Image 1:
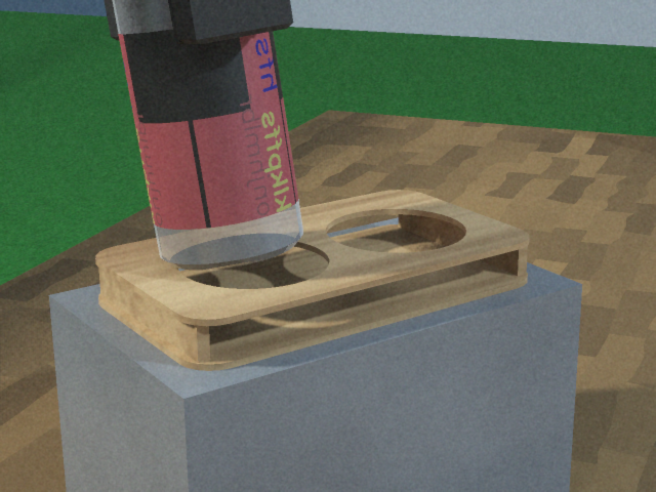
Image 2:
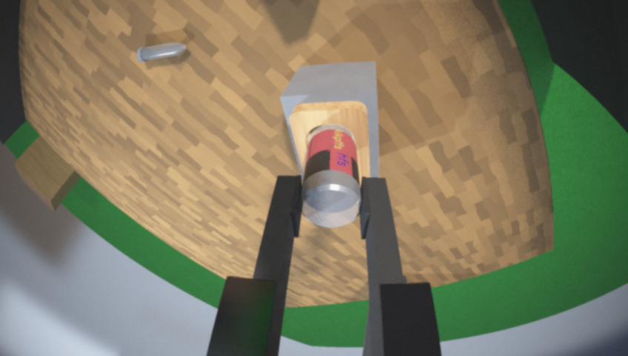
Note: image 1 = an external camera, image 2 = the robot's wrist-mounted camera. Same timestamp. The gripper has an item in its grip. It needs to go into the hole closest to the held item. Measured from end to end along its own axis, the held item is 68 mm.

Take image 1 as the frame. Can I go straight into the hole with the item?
Not yet. Swing the item's back end 7° right and 5° closer to the camera, pivoting on its leading end. Shift the item 4.8 mm right and 1.4 mm closer to the camera. Then guide it straight in.

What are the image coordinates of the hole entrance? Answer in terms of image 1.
[253, 262]

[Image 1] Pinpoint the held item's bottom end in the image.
[233, 250]

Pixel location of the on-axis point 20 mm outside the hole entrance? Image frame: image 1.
[251, 181]

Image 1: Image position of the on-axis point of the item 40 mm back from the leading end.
[204, 85]

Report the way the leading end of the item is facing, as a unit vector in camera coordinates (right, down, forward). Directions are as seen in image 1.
[0.14, 0.96, 0.25]

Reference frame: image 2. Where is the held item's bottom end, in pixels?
[332, 142]

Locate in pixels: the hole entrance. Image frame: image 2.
[328, 144]

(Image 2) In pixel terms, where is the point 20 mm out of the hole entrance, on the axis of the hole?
[324, 161]

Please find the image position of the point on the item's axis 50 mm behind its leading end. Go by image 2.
[331, 187]

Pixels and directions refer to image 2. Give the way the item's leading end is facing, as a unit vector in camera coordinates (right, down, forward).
[0.06, -0.65, 0.76]

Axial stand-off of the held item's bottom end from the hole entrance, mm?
2.5 mm

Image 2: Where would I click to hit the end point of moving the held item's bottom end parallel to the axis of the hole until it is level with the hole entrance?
[332, 140]

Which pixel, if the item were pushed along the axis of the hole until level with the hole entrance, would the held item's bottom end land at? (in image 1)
[233, 260]

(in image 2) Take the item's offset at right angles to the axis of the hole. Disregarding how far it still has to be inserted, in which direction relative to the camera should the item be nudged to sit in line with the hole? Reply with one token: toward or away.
away

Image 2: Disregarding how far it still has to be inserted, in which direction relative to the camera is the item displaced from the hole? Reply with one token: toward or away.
toward
